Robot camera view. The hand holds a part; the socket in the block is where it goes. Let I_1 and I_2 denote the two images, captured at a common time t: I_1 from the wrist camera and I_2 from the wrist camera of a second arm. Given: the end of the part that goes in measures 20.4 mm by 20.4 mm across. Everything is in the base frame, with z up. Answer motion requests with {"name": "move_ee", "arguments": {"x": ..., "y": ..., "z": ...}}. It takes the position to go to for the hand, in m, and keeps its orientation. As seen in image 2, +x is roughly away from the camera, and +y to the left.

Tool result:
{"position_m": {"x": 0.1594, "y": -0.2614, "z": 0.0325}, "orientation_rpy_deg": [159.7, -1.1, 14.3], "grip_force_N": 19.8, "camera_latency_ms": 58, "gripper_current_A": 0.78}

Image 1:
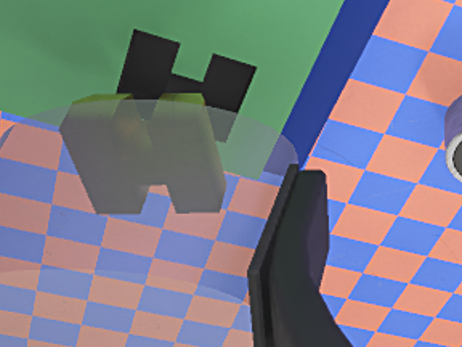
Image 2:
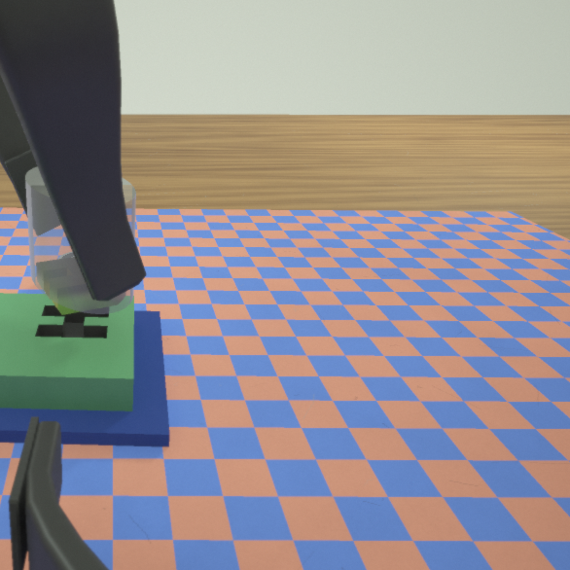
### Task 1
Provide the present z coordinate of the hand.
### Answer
0.0325 m
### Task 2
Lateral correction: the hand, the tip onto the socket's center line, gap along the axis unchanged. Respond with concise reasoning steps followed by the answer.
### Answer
Now at {"x": 0.1594, "y": -0.2614, "z": 0.0325}
Move by {"x": 0.0016, "y": 0.0019, "z": 0.0000}
x: 0.1594 + 0.0016 = 0.1610
y: -0.2614 + 0.0019 = -0.2595
z: 0.0325 + 0.0000 = 0.0325
Final answer: {"name": "move_ee", "arguments": {"x": 0.1610, "y": -0.2595, "z": 0.0325}}
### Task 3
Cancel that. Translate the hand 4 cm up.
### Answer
{"name": "move_ee", "arguments": {"x": 0.1594, "y": -0.2614, "z": 0.0725}}
